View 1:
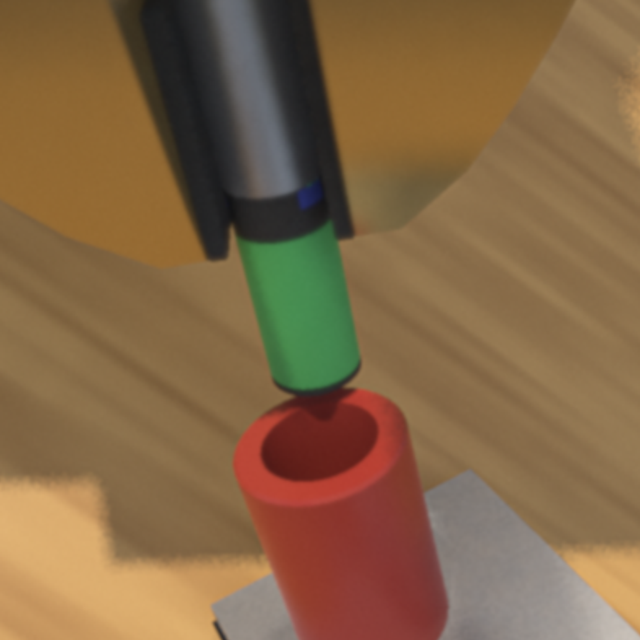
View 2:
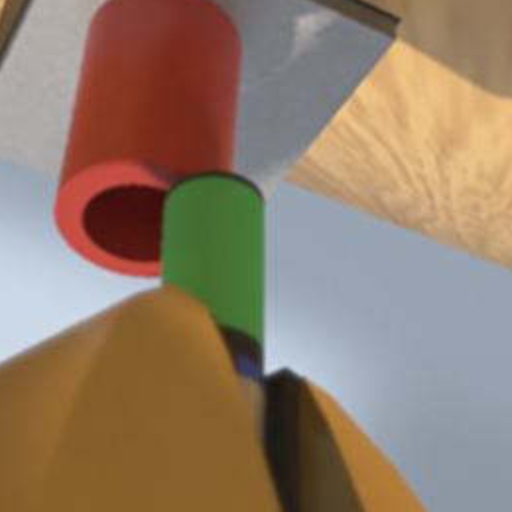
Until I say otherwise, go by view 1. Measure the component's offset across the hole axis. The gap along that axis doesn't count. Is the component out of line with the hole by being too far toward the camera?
No
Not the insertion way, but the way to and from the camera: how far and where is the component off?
10.3 mm too far from the camera
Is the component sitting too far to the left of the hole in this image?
No
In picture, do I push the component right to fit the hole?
No
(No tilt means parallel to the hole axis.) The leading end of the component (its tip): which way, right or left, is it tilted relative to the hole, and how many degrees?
Left, 3°
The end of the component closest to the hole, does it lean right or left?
It leans left.
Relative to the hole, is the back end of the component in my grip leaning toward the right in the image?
Yes
